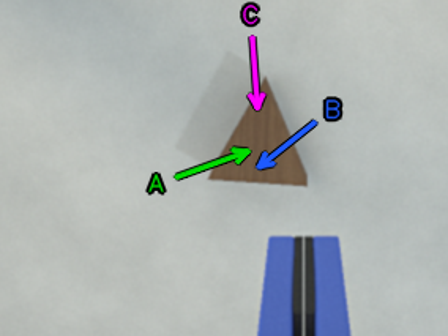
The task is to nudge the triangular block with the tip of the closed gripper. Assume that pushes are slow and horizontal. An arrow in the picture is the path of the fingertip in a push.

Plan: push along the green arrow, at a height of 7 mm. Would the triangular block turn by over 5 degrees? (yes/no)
yes
